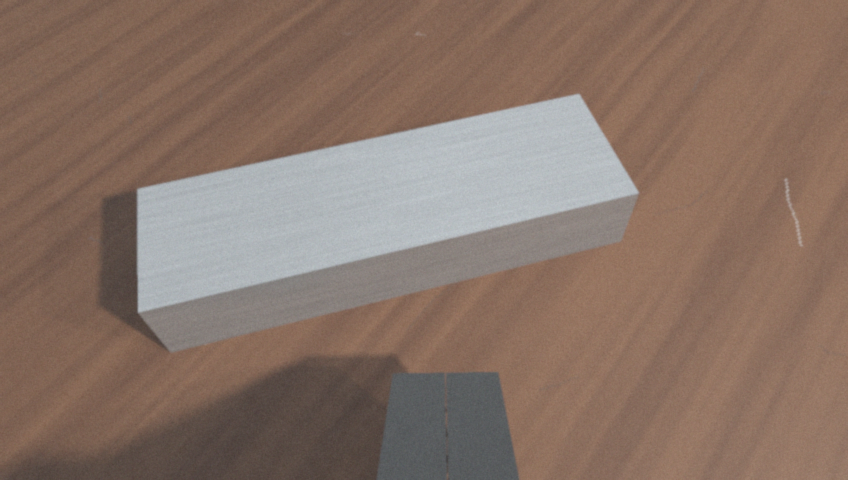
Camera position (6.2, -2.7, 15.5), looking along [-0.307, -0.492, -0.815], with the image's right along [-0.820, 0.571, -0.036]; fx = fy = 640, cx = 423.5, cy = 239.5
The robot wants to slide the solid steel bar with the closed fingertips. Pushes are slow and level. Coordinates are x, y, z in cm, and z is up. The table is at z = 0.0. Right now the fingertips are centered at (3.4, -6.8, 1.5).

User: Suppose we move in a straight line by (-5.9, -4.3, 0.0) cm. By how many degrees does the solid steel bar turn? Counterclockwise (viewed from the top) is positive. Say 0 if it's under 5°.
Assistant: 21

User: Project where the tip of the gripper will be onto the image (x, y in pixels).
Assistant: (526, 182)

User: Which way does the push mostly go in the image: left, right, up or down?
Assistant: up
